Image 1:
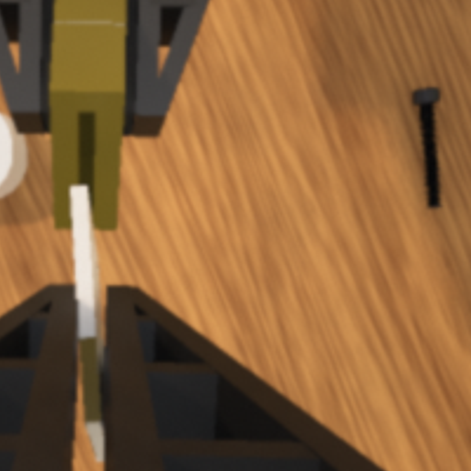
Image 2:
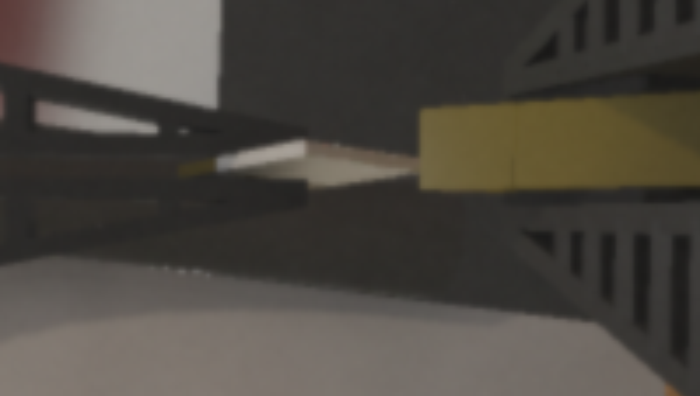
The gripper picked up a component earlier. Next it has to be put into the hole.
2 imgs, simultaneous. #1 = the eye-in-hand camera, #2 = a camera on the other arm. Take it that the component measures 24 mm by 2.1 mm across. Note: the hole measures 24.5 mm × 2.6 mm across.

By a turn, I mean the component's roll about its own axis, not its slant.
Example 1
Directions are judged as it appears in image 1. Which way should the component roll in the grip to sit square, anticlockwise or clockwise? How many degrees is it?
4° clockwise

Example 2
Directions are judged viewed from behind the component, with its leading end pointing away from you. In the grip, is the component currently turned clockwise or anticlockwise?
Anticlockwise

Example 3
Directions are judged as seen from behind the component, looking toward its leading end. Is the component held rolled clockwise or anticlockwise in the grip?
Anticlockwise
